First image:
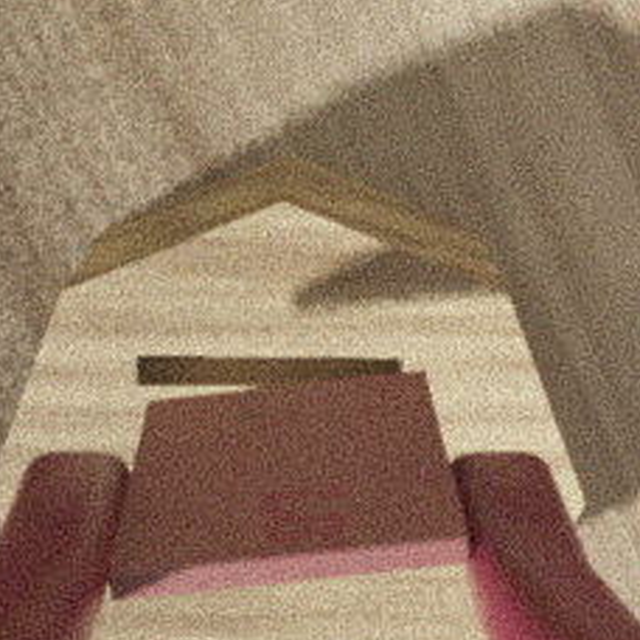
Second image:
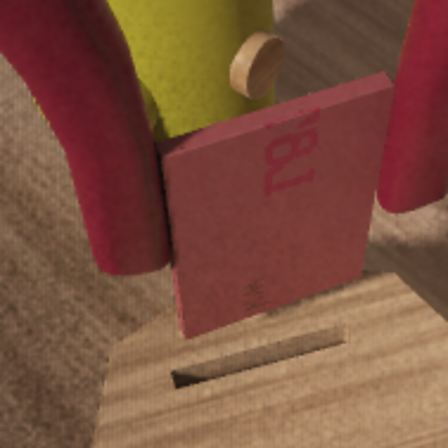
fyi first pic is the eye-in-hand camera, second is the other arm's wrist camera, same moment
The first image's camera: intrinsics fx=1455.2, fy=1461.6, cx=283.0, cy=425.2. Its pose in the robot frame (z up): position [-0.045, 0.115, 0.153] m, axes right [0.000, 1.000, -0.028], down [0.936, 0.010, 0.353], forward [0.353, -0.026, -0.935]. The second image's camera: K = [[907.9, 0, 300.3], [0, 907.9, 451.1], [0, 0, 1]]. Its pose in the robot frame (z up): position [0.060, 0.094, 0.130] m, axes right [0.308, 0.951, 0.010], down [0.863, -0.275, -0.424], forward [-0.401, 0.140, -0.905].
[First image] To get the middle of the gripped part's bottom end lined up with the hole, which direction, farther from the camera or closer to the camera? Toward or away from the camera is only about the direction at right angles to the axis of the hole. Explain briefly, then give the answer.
The first image: leading end at (287,395), hole at (269,371)
The second image: leading end at (271,302), hole at (262,356)
Let g be the gap along the axis, d the offset away from the first image's camera, and s the offset to the right in the first image
s ≈ 1.8 mm
In the first image it looks 1.9 mm out along the axis: 0.32 g + 0.95 d - 0.02 s = 1.9
In the second image it looks 6.6 mm out along the axis: 0.52 g - 0.84 d + 0.13 s = 6.6
Solving: g = 10.1 mm, d = -1.4 mm
So: Farther
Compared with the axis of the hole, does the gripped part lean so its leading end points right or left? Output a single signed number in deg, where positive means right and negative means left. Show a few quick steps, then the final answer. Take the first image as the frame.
Leading end at (287,395)
30 mm back along its center line: (288,555)
If it were straight, that would be at (276,545)
The difference has a component of 13.3 px right
At about 14.88 px/mm, that's 13.3 / 14.88 = 0.9 mm
Its tail end leans asin(0.9 / 30) = 2° that way, so its leading end points left
So: -2
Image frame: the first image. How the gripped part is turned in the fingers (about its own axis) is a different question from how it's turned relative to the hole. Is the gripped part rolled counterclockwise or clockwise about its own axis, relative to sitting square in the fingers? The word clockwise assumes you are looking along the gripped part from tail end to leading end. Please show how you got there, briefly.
Across its leading end, its midline runs from (150,410) to (426,380)
Square in the fingers, that would run from (148,395) to (426,395)
So it's rolled about 7° counterclockwise
So: Counterclockwise
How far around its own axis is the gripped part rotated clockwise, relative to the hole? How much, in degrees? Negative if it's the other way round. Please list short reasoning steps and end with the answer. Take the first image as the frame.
Across its leading end, its midline runs from (150,410) to (426,380)
Matched to the hole, that would run from (148,395) to (426,395)
So it's rolled about 7° counterclockwise
So: -7
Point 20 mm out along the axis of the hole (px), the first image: (260,451)
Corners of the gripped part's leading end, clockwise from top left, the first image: (148,399), (425,368), (427,391), (151,422)
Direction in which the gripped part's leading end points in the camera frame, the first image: [0.00, -0.38, 0.93]
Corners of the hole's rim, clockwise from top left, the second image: (170,371), (345,323), (352,341), (175,389)
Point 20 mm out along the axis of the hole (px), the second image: (257,265)
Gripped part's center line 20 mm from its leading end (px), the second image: (274,197)
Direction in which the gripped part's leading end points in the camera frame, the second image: [-0.04, 0.41, 0.91]
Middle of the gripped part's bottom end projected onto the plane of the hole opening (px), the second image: (273,344)
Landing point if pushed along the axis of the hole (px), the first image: (290,359)
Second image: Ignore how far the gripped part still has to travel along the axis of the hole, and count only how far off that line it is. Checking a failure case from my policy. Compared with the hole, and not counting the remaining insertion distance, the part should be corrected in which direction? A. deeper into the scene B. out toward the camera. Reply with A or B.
B
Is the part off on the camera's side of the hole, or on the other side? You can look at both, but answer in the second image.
the other side
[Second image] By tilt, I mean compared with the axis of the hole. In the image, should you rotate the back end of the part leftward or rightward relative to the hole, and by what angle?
Leftward, 2°
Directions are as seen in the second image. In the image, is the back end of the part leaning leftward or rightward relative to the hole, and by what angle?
Rightward, 2°
